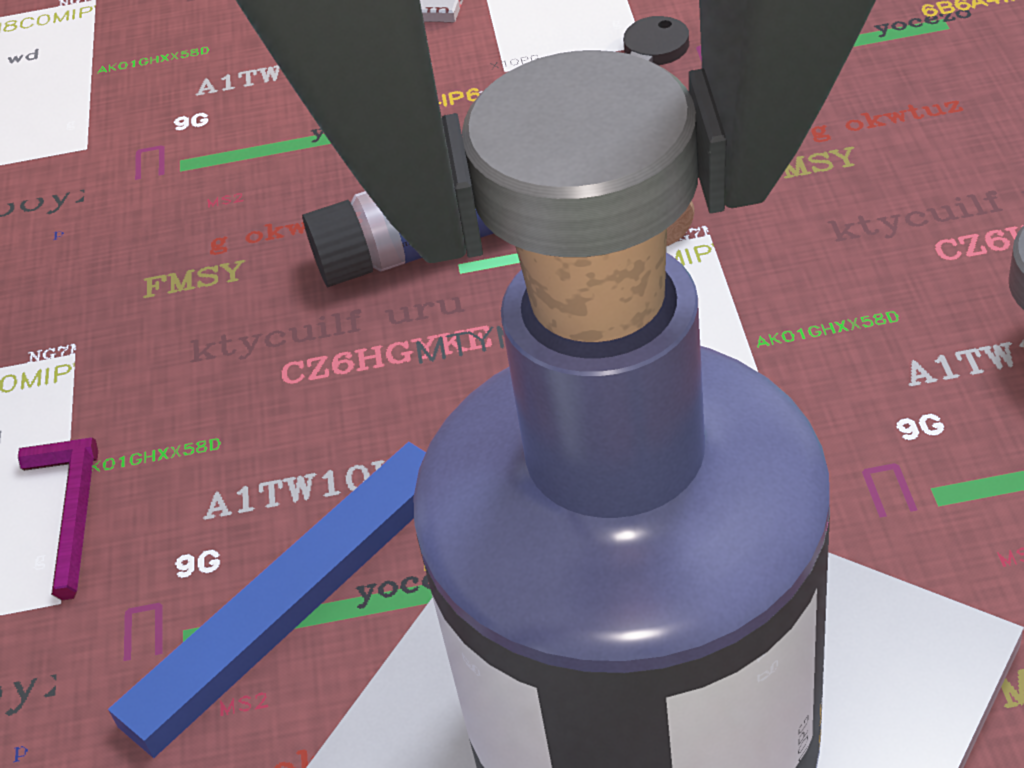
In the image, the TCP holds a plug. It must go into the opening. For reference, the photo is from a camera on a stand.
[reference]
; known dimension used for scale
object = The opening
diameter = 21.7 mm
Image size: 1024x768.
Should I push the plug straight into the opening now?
Yes. It's lined up and straight, so guide it straight in.
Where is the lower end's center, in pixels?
(597, 293)
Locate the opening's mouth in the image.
(598, 301)
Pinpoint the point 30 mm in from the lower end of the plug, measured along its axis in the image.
(577, 120)
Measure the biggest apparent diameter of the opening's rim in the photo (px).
157 px
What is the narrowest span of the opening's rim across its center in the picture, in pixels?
108 px
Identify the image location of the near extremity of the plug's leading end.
(602, 341)
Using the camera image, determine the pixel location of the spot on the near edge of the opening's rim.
(604, 357)
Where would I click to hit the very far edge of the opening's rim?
(592, 249)
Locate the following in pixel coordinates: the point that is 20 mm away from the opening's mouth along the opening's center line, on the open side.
(586, 191)
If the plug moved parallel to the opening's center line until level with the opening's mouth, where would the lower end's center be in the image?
(598, 301)
